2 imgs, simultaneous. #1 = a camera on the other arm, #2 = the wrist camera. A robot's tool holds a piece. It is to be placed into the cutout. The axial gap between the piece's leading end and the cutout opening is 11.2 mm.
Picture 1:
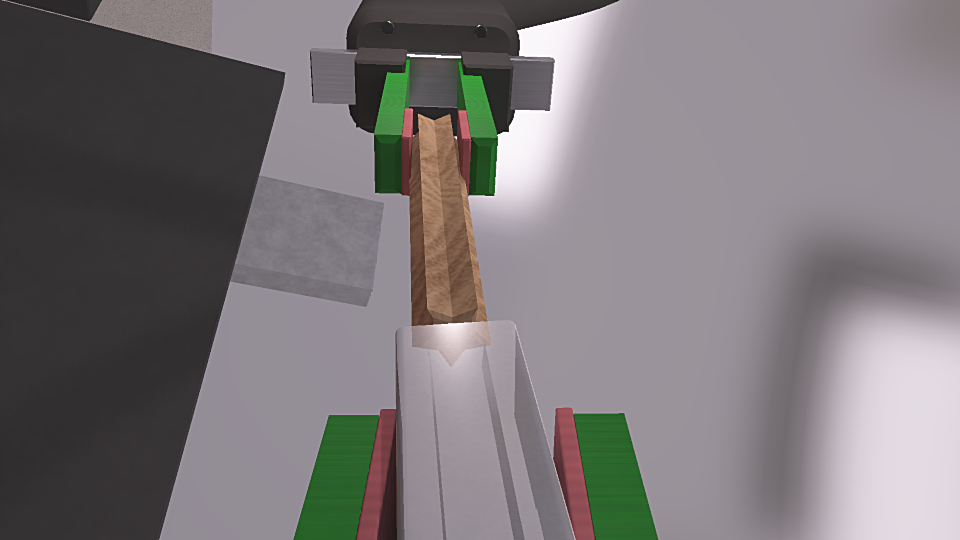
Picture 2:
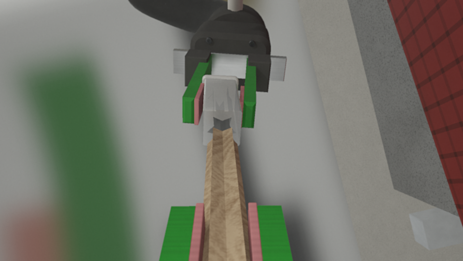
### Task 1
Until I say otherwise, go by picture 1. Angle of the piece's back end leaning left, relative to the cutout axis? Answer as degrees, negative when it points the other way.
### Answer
-2

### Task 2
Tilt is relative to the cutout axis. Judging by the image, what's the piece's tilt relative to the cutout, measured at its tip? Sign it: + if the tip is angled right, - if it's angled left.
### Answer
-2°

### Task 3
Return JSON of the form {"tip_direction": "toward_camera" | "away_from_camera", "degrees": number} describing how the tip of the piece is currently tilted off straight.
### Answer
{"tip_direction": "away_from_camera", "degrees": 6}

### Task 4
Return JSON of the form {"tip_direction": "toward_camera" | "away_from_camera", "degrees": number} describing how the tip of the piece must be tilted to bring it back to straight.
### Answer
{"tip_direction": "toward_camera", "degrees": 6}
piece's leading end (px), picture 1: (452, 338)
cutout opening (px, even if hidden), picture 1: (457, 375)
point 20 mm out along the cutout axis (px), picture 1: (449, 313)
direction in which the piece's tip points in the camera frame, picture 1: [0.09, 0.55, -0.83]
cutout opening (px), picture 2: (221, 128)
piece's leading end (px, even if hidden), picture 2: (222, 138)
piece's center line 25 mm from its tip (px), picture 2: (223, 161)
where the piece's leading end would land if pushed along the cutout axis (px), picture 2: (221, 128)
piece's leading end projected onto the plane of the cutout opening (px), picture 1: (457, 374)
